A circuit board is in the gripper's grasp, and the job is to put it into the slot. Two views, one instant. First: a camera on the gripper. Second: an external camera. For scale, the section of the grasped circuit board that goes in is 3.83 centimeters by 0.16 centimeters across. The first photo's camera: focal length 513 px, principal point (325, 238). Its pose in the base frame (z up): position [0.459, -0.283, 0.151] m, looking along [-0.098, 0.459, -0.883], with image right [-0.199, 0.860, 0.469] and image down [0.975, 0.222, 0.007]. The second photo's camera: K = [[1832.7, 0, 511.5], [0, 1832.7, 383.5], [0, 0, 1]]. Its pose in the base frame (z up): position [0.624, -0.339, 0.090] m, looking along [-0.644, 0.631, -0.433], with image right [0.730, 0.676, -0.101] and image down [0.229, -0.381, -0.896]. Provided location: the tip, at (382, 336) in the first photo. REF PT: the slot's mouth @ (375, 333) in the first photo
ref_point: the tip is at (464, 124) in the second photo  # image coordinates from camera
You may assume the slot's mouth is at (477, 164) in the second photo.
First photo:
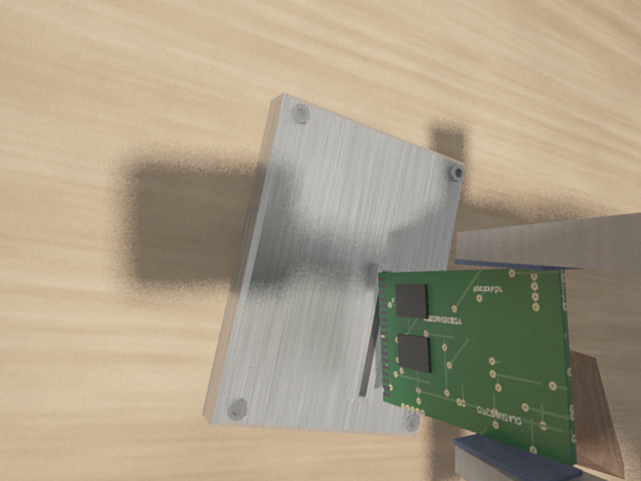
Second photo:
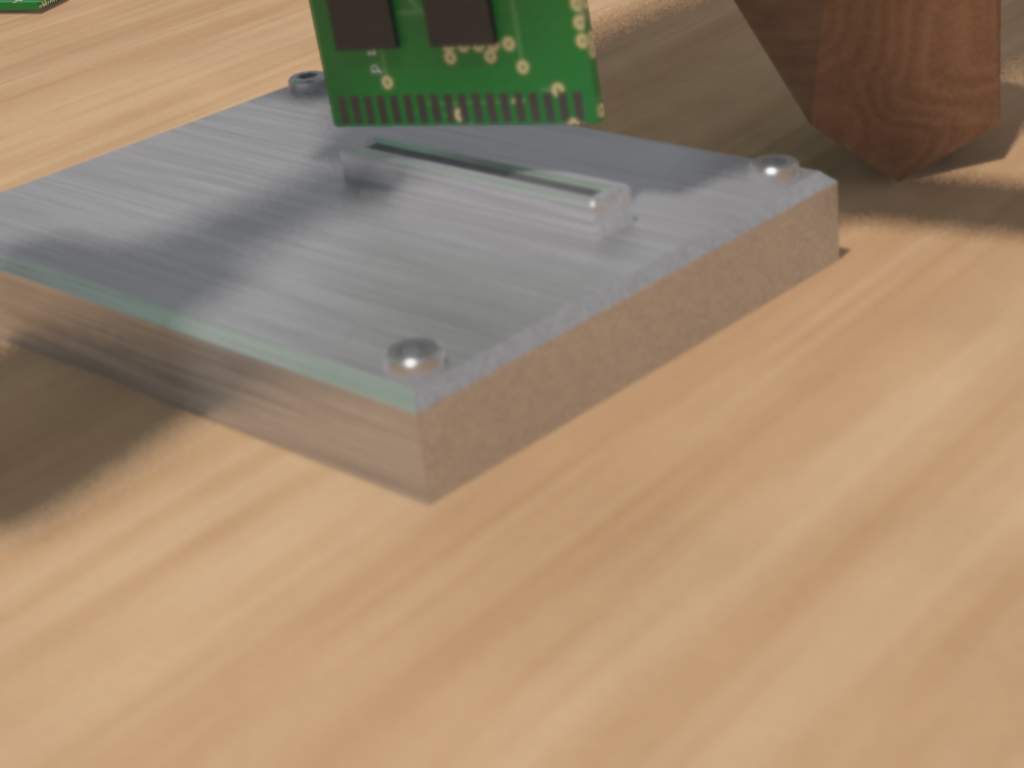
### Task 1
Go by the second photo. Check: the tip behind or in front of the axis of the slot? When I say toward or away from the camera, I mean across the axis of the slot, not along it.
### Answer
In front
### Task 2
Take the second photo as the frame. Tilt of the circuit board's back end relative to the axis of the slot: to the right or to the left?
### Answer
Left
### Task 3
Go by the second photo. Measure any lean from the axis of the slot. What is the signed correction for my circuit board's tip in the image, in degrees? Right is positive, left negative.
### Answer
-3°
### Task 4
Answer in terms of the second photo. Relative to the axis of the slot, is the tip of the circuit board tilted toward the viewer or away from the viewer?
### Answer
Toward
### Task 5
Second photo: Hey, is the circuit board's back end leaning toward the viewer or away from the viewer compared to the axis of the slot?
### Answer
Away
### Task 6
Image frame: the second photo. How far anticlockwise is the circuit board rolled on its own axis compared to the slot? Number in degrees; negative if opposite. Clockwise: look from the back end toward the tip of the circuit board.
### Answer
13
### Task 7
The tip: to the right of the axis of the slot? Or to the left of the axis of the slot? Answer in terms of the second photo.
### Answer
Left
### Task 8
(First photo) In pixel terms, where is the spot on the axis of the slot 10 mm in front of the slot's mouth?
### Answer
(394, 339)
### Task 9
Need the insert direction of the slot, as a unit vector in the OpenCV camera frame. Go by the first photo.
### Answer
[-0.47, -0.01, 0.88]
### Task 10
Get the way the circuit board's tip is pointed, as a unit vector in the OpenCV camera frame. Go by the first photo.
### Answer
[-0.49, 0.08, 0.87]
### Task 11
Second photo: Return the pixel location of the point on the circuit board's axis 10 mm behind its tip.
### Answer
(449, 43)
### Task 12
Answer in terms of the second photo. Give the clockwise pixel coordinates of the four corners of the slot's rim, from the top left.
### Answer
(361, 144), (376, 138), (606, 186), (591, 194)
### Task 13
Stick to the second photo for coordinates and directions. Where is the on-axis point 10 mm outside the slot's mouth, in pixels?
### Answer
(468, 86)
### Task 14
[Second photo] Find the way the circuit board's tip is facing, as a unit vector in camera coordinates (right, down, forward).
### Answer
[0.16, 0.91, 0.38]
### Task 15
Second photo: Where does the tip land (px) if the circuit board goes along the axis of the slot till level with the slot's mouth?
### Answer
(469, 168)
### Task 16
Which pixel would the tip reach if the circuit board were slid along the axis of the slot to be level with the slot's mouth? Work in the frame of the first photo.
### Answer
(371, 333)
